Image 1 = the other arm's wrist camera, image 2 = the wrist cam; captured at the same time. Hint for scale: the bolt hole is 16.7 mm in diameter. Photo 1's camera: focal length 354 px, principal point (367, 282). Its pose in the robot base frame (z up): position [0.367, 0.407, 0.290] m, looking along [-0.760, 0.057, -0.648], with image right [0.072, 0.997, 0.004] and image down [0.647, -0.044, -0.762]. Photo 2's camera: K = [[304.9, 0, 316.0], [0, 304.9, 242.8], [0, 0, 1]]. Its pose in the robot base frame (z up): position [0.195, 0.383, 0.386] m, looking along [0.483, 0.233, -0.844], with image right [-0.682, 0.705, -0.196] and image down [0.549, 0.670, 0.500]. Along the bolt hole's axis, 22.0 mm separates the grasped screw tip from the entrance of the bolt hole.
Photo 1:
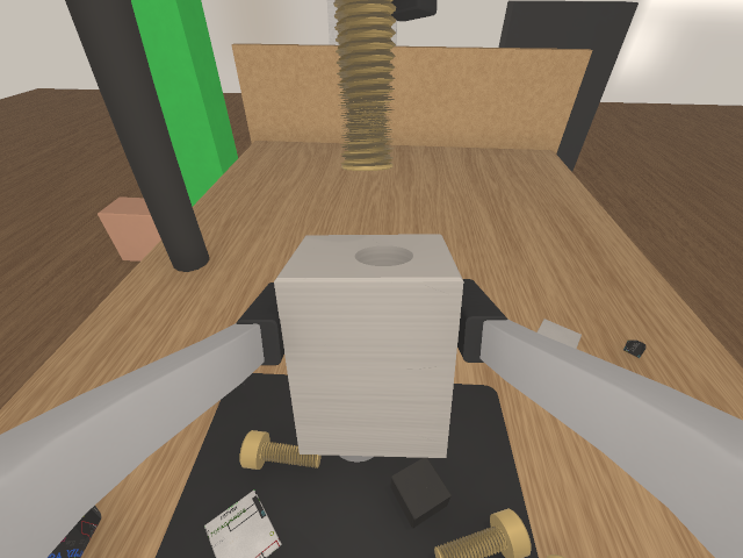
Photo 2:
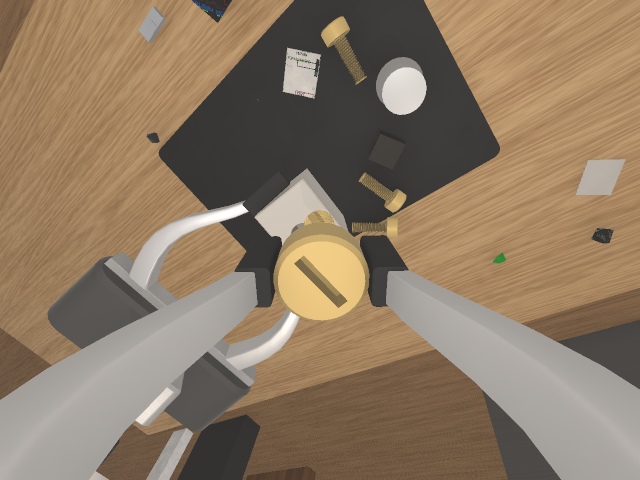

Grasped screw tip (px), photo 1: (367, 167)
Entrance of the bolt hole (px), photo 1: (384, 255)
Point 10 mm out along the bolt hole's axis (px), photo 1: (383, 220)
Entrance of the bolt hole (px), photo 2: (304, 236)
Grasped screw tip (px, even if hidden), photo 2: (319, 224)
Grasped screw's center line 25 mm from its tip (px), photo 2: (319, 240)
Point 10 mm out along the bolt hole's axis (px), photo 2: (303, 241)
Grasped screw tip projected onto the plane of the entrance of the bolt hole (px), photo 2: (319, 214)
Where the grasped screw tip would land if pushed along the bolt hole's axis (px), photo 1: (369, 238)
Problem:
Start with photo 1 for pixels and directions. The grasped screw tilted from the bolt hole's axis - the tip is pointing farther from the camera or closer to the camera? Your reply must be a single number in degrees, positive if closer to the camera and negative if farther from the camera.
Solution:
0
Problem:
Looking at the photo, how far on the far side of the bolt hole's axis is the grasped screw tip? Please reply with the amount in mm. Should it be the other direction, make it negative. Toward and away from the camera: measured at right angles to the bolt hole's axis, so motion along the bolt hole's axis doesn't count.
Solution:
15.4
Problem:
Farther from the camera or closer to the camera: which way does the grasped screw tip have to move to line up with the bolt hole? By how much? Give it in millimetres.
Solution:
15.4 mm closer
